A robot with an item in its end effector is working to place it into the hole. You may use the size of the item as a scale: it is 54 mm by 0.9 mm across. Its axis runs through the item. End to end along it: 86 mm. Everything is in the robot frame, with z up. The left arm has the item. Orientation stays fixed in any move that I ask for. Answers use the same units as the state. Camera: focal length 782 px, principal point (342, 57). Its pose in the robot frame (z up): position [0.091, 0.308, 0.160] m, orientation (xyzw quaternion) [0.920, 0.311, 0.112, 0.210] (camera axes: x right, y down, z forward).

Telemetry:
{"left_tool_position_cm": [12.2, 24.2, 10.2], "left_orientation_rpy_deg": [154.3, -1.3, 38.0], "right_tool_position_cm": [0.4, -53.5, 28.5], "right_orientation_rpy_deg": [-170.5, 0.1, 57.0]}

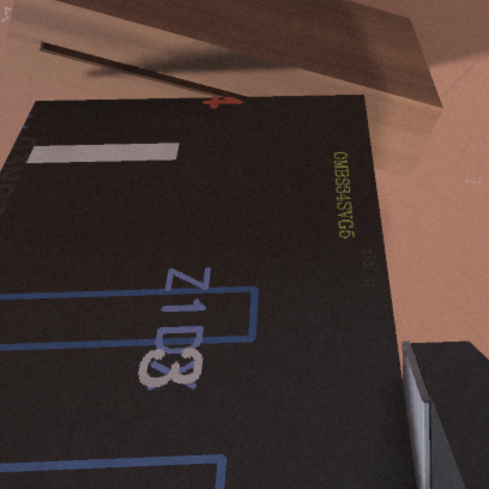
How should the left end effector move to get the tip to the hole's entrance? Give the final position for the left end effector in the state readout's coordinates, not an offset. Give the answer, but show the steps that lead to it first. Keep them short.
Now at [12.2, 24.2, 10.2]
Move by [0.1, -0.2, -0.7]
x: 12.2 + 0.1 = 12.3
y: 24.2 - 0.2 = 24.0
z: 10.2 - 0.7 = 9.5
Final answer: [12.3, 24.0, 9.5]
